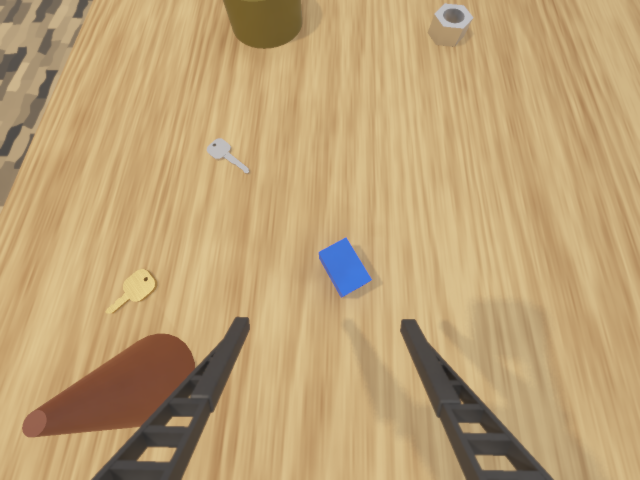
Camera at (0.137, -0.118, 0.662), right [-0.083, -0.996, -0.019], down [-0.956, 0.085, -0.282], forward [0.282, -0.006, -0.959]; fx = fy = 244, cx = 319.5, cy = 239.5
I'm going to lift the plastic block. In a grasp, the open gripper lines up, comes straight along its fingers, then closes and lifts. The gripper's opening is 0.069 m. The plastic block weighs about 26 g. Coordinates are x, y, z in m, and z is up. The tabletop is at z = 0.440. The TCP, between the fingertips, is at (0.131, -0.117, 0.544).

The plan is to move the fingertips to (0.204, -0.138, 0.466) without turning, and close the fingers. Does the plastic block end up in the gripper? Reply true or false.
false
